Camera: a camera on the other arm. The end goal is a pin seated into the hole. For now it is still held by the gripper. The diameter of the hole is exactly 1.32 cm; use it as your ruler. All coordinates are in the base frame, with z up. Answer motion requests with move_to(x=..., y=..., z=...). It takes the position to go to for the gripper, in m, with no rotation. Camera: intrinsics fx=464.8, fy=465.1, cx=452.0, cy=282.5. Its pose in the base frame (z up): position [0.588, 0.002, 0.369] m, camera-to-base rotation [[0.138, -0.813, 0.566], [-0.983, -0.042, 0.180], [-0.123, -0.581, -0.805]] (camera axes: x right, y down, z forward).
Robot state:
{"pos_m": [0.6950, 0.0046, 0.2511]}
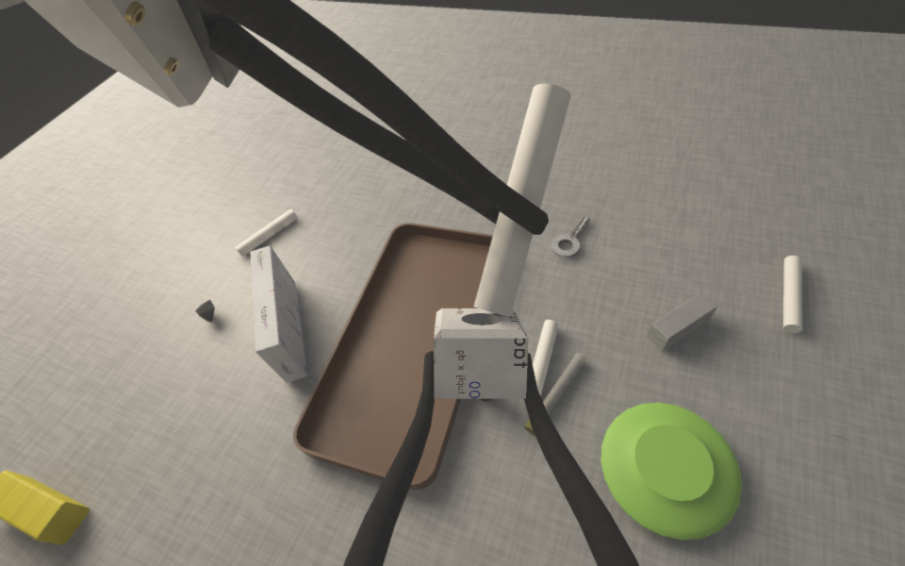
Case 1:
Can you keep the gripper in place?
move_to(x=0.6950, y=0.0046, z=0.2511)

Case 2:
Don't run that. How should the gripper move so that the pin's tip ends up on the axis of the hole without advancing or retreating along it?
move_to(x=0.6935, y=0.0079, z=0.2525)
